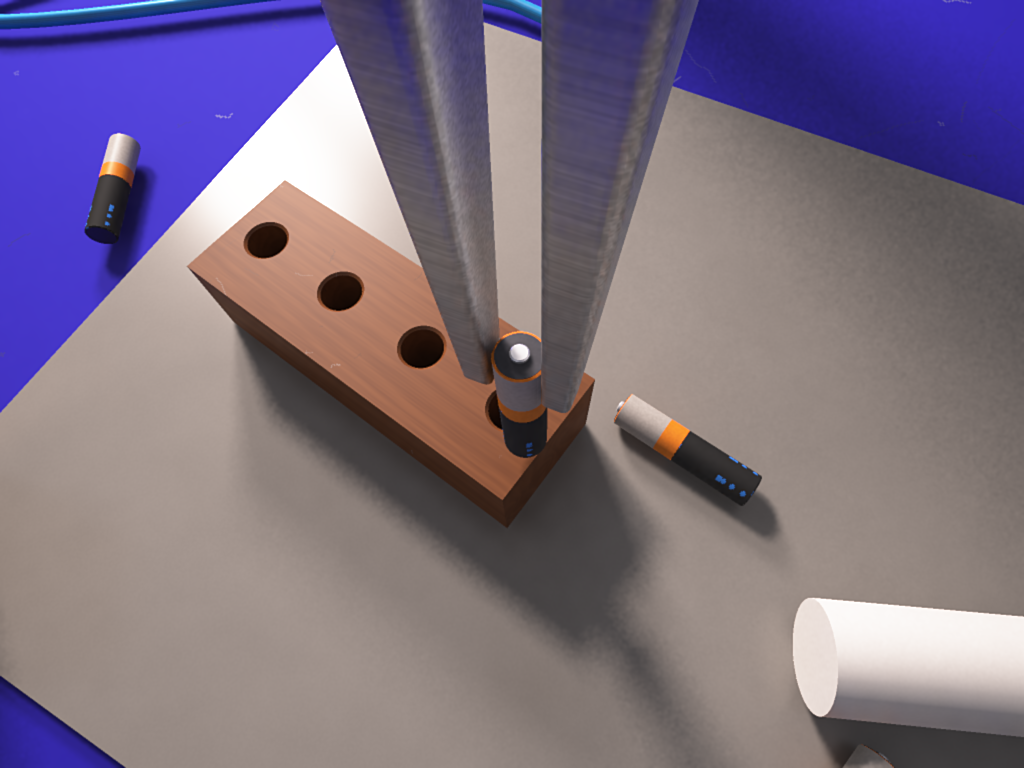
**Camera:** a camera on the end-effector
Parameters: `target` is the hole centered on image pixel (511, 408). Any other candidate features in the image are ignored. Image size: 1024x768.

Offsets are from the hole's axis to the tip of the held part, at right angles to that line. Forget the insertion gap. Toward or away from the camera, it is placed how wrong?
Too much toward the camera

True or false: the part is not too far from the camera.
True

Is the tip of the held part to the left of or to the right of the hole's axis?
Right

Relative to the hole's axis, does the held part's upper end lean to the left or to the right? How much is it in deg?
Left, 0.8°

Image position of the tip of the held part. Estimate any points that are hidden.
(525, 437)

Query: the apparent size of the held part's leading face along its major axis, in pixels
41 px

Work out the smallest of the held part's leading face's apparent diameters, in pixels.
39 px

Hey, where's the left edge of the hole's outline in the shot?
(488, 410)

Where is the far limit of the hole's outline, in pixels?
(510, 387)

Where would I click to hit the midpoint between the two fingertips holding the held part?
(520, 382)

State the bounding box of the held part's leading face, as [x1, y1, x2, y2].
[505, 418, 546, 457]

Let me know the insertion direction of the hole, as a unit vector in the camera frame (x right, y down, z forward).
[0.03, 0.42, 0.91]

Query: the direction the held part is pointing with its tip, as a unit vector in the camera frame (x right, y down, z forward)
[0.04, 0.42, 0.91]

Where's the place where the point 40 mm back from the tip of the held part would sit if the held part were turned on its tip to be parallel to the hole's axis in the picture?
(523, 365)

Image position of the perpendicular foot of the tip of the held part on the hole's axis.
(510, 398)

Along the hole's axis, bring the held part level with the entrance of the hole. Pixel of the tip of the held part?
(525, 446)
